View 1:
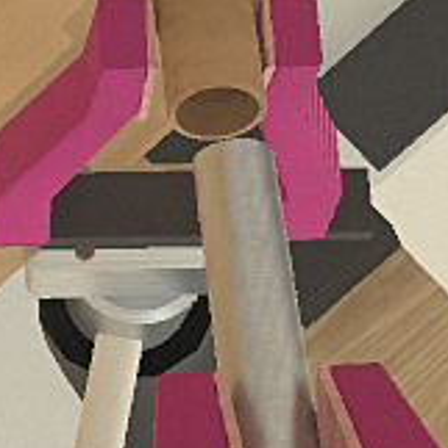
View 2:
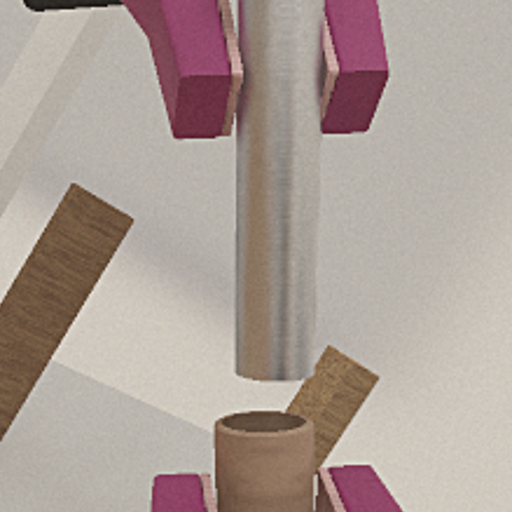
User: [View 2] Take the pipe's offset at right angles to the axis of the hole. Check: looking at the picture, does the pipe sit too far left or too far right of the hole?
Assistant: Too far right
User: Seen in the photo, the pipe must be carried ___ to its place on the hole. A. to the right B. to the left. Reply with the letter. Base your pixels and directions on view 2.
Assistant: B
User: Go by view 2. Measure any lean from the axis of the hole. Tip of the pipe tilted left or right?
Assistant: Left
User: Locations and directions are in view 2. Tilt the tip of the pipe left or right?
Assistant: Right
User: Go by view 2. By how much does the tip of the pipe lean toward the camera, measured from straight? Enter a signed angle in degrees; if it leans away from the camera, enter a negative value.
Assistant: -4°
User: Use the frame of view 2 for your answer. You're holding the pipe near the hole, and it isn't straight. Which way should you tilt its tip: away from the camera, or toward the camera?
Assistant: toward
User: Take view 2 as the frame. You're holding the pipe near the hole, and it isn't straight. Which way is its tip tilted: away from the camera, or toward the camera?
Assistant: away
